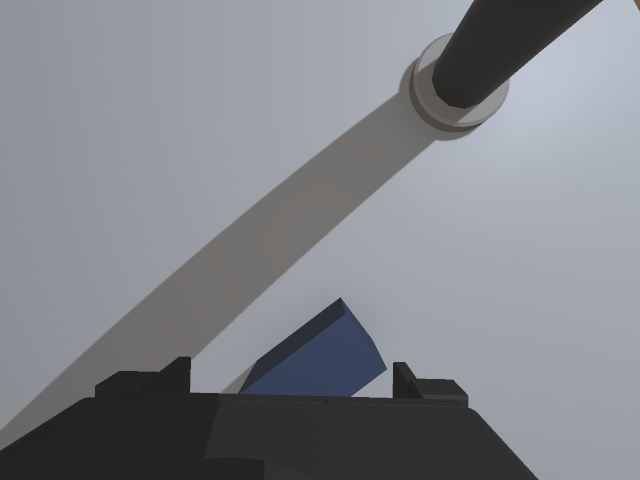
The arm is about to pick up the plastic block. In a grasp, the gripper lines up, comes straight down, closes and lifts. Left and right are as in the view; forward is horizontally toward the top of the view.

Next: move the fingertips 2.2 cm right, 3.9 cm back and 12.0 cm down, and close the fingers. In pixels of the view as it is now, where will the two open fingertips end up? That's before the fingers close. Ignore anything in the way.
[275, 367] and [390, 370]

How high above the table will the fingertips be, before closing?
6.0 cm

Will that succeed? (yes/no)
no

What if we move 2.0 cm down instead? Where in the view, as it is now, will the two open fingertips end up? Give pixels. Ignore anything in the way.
[206, 360] and [384, 365]

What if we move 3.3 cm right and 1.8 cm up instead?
[255, 392] and [483, 398]

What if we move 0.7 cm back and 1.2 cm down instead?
[200, 380] and [387, 385]

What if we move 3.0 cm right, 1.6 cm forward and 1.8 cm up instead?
[246, 351] and [473, 357]
